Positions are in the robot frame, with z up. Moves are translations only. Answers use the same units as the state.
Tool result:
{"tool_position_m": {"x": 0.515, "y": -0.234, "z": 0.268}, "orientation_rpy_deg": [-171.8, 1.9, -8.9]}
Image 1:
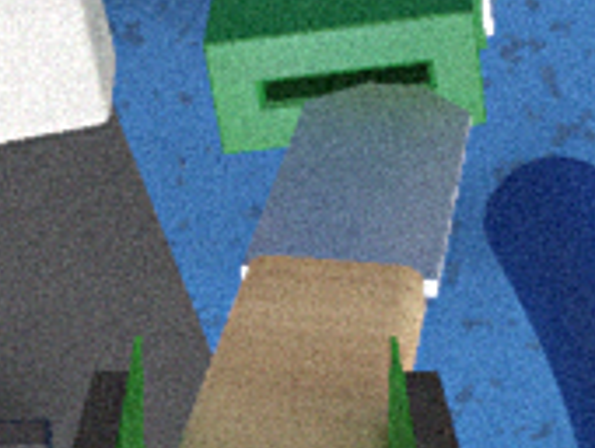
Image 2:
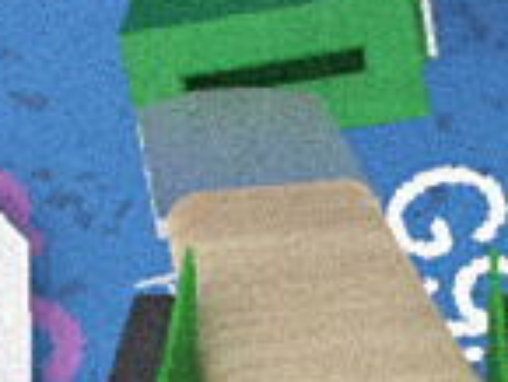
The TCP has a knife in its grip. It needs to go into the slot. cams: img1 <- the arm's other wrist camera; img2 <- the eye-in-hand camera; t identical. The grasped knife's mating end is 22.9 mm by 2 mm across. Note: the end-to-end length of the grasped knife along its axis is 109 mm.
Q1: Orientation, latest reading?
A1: [-171.8, 1.9, -8.9]
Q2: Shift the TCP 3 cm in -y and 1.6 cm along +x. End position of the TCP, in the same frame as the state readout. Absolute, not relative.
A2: {"x": 0.531, "y": -0.264, "z": 0.268}
